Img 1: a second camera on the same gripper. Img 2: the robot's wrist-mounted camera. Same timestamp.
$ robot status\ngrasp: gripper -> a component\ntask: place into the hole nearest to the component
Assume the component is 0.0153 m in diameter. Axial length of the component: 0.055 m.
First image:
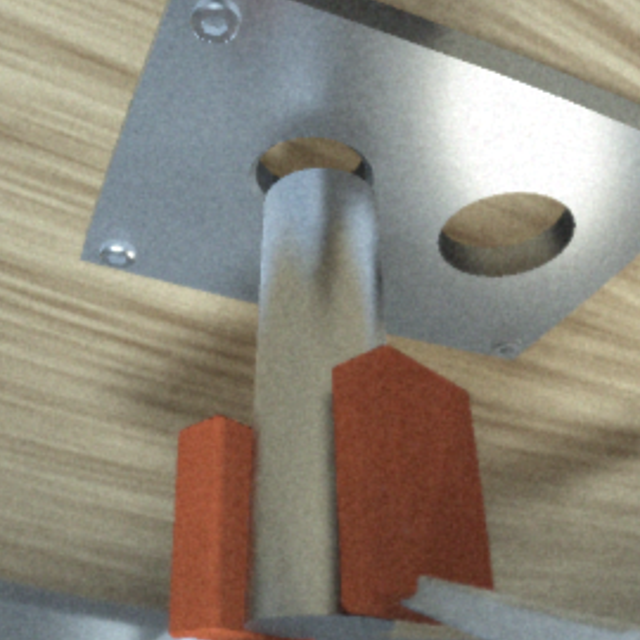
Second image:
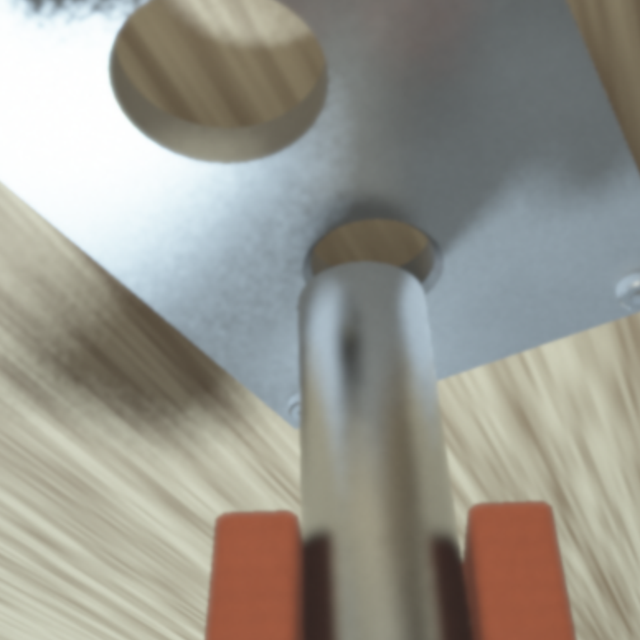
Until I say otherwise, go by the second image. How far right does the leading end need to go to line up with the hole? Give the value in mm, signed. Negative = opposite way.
1.8
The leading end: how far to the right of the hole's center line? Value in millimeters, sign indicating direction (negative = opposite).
-1.8
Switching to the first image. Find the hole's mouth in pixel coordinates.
[310, 180]
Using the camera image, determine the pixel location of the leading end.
[321, 206]
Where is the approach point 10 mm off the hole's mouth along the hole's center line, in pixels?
[310, 237]
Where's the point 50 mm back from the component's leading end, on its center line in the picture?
[320, 582]
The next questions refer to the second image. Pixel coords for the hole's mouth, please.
[373, 269]
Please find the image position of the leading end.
[361, 304]
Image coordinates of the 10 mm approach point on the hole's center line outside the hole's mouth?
[379, 332]
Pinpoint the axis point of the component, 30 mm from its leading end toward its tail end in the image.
[379, 541]
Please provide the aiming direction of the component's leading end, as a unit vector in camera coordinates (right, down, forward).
[-0.05, -0.74, 0.67]
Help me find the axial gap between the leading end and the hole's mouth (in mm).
5.5 mm
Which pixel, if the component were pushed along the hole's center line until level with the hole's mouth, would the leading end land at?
[358, 269]
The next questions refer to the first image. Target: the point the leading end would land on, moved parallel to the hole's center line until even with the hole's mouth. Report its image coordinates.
[321, 175]
